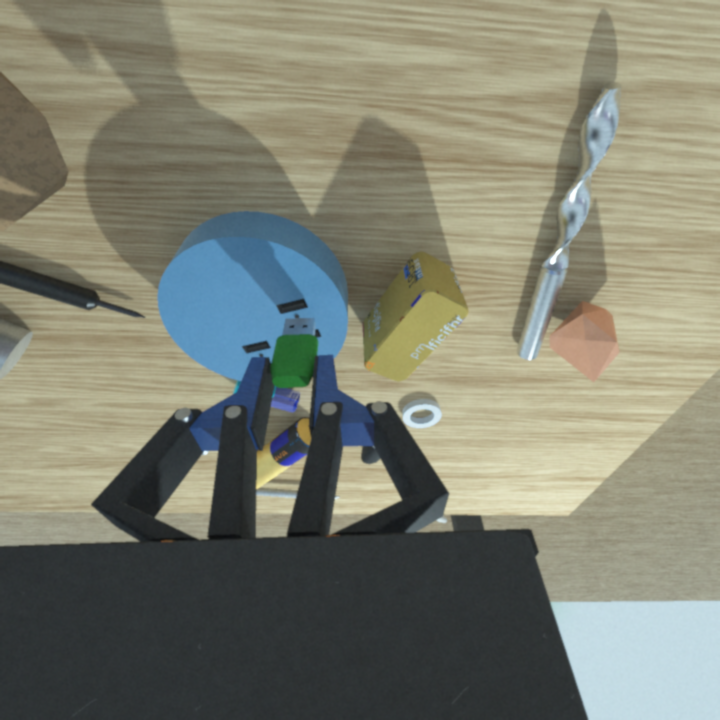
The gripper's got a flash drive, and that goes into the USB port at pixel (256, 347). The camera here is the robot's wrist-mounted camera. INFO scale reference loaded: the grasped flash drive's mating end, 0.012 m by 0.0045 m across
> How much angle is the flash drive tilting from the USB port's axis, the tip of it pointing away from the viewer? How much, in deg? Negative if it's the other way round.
1

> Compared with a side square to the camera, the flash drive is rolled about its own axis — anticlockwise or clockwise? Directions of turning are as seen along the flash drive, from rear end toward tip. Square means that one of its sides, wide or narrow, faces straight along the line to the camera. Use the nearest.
Anticlockwise

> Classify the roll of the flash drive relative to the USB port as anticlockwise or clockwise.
Clockwise

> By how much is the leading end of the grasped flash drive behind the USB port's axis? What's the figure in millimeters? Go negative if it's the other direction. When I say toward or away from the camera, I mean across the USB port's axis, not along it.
-23.1

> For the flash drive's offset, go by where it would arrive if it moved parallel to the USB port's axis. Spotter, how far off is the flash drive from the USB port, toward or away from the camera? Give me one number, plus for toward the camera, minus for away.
+23.1 mm

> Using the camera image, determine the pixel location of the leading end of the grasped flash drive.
[300, 322]

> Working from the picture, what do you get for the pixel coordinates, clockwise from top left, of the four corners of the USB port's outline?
[241, 346], [266, 340], [271, 348], [246, 353]

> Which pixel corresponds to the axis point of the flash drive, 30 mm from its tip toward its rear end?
[292, 374]

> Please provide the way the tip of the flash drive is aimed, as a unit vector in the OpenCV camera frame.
[-0.02, -0.69, 0.73]

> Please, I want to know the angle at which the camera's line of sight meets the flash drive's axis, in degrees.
38°

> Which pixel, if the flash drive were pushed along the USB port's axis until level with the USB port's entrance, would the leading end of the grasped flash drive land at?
[301, 315]
